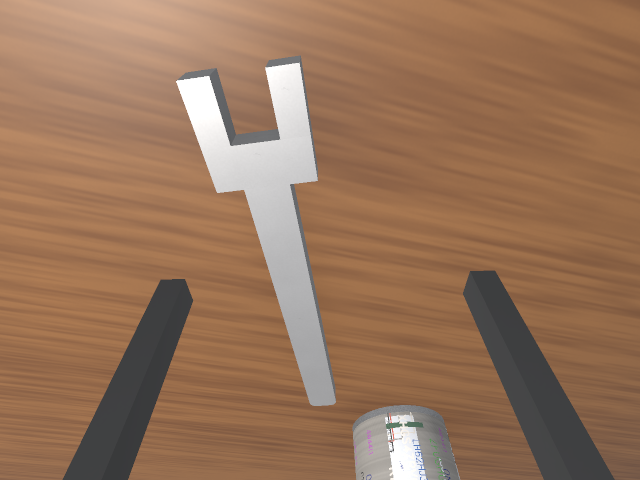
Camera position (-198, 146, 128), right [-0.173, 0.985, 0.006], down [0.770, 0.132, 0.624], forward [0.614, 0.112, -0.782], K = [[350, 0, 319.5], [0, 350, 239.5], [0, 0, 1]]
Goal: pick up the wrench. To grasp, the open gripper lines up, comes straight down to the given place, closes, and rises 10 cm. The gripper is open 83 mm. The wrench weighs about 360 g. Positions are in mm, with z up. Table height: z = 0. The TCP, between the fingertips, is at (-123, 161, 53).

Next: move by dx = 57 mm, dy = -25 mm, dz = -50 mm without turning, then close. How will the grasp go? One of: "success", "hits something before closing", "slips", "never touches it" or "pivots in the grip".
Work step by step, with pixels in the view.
Open fingertips: (174, 287) and (338, 282)
Their height above the table: 4 mm
Way in: clear.
The fingers overlap it by 7 mm from their tips.
Width at the pads: 17 mm
Once gripped, the pads press on it head-on.
Weight: about 360 g
Center of mass: (293, 280), 5 mm horizontally from the middle of where it's gripped
The pads can hold that.
Answer: success

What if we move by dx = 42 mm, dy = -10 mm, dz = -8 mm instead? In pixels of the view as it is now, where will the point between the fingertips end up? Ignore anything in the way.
(280, 340)

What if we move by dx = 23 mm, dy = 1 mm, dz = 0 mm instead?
(317, 330)

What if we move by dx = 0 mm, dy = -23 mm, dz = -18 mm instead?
(258, 237)

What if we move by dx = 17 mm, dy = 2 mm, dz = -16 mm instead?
(321, 285)
